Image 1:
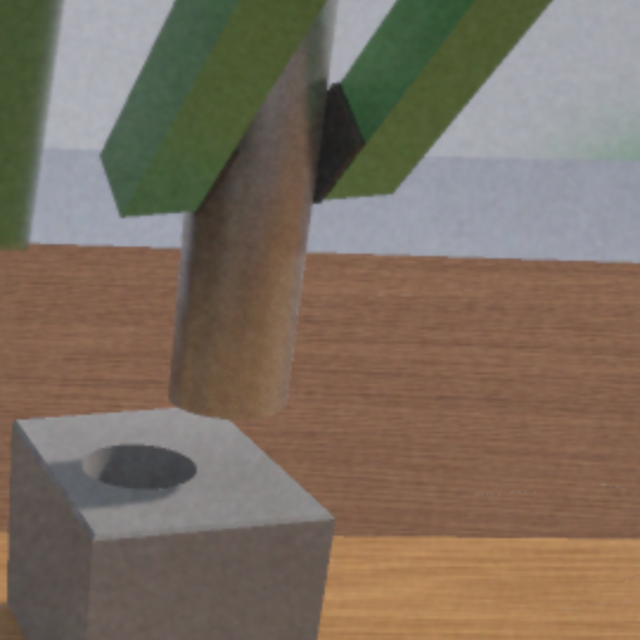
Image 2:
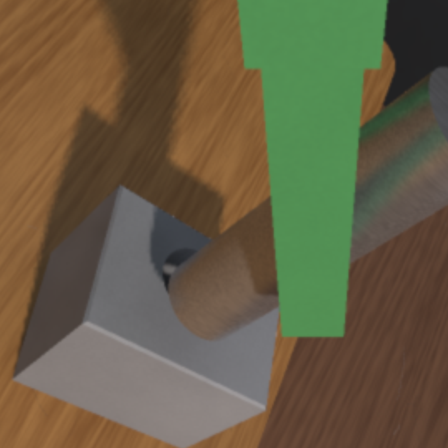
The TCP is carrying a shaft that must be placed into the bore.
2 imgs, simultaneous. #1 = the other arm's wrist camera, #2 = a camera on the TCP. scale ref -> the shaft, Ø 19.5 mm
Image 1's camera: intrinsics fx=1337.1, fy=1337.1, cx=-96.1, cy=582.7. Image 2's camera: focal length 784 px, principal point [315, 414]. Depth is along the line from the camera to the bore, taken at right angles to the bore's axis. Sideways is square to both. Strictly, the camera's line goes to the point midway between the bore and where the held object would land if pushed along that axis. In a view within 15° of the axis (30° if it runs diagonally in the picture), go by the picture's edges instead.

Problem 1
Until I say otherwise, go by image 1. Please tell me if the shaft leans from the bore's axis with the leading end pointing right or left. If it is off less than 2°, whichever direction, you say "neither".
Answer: neither
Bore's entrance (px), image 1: [139, 466]
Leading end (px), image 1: [226, 398]
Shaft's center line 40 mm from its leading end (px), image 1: [253, 153]
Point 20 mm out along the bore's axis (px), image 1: [147, 355]
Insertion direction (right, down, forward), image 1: [0.01, 0.88, 0.47]
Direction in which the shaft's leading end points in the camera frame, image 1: [0.01, 0.88, 0.47]
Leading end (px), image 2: [205, 301]
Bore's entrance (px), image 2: [197, 284]
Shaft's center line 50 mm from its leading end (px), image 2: [358, 196]
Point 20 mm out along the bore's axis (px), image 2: [245, 250]
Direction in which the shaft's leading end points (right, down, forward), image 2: [-0.66, 0.29, 0.69]
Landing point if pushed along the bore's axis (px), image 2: [174, 321]
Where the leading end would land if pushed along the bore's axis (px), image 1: [219, 468]
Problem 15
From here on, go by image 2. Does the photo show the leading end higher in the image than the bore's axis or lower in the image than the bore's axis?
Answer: Lower
